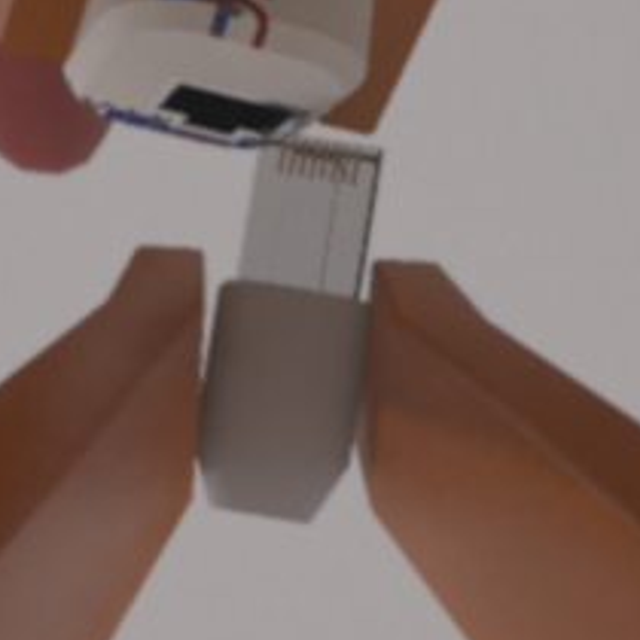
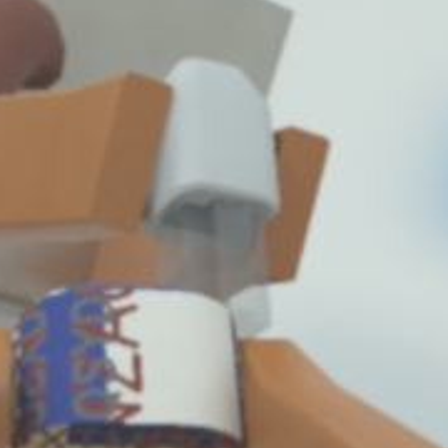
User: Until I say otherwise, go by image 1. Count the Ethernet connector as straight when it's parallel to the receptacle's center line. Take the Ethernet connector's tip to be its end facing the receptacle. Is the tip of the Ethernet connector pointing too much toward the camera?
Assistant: Yes
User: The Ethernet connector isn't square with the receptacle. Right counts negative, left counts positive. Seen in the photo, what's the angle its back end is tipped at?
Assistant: 3°
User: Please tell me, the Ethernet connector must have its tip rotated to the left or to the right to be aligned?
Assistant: To the left.
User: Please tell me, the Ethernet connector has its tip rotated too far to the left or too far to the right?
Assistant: Too far to the right.
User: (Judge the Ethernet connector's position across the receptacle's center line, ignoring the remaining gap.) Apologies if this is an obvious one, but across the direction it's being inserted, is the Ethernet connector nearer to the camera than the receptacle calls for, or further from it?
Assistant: further
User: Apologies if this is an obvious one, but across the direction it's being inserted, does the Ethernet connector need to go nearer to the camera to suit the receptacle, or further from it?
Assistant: nearer
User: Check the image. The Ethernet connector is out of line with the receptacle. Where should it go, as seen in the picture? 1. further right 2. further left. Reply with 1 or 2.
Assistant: 2
